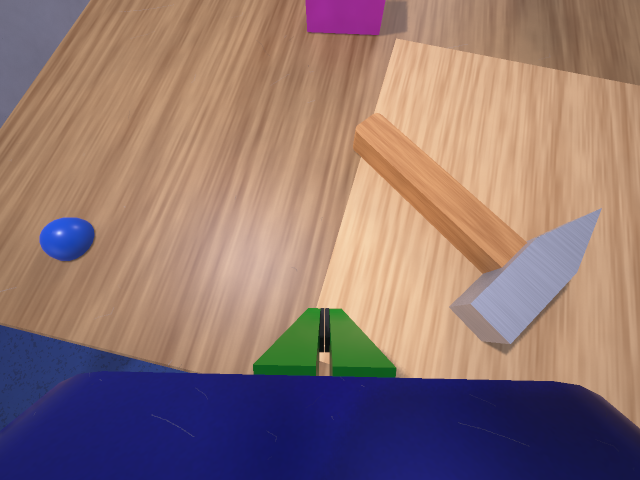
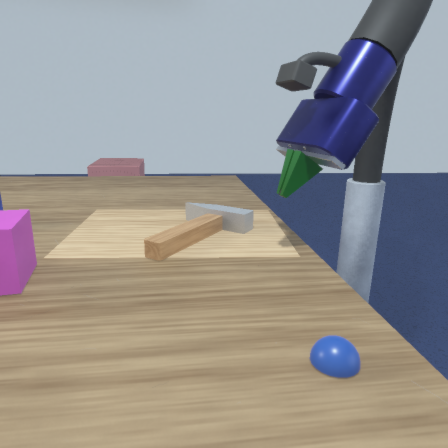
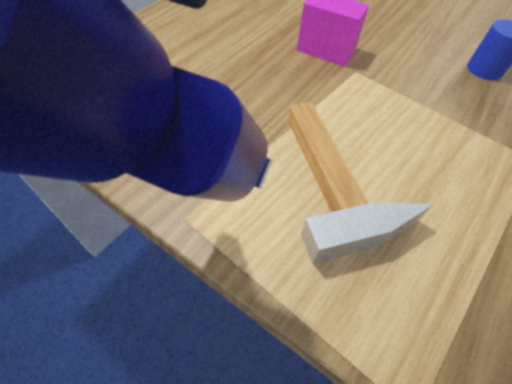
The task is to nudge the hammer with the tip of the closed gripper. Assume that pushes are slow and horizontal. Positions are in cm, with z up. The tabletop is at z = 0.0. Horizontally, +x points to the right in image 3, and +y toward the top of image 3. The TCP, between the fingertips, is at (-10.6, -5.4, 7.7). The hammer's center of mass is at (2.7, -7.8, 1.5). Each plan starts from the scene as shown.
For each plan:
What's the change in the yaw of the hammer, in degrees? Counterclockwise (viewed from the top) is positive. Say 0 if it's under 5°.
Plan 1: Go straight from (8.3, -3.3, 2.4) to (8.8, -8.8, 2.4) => -27
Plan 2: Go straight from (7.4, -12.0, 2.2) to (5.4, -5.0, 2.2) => 40
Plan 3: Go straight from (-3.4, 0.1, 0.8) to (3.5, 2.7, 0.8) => -28
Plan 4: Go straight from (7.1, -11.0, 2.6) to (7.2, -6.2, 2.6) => 20
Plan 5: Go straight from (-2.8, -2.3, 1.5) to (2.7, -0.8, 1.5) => -25
